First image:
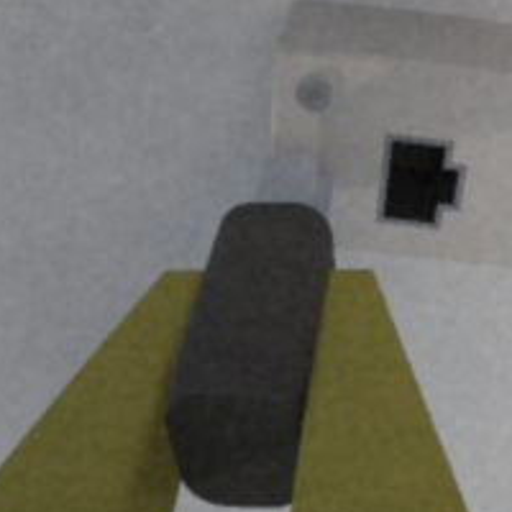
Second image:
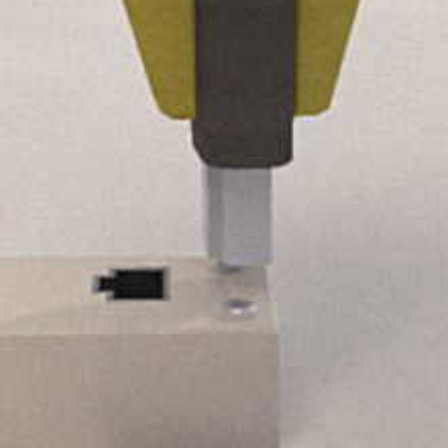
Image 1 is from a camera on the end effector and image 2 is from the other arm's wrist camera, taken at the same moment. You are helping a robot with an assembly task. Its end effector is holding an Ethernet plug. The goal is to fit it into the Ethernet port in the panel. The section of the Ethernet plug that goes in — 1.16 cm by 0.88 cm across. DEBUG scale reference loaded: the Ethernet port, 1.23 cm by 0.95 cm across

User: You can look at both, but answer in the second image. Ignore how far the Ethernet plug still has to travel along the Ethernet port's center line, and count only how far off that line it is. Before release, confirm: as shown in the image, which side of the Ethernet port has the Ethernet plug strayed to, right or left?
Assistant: Right
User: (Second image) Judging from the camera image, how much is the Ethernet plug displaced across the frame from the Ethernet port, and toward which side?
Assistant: 15.4 mm toward the right
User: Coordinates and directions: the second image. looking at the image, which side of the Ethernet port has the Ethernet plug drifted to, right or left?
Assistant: right
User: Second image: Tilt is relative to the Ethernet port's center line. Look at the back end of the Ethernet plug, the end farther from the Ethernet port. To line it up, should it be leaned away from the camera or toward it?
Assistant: Toward it
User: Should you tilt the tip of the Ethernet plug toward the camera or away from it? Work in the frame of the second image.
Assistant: away
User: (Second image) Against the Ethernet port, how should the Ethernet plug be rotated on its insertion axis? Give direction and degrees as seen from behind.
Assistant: Clockwise 8°
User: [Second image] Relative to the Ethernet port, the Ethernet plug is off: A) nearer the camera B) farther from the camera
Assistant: B
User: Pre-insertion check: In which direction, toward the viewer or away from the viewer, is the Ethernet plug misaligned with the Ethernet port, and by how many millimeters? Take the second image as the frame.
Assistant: Away from the viewer, 0.6 mm
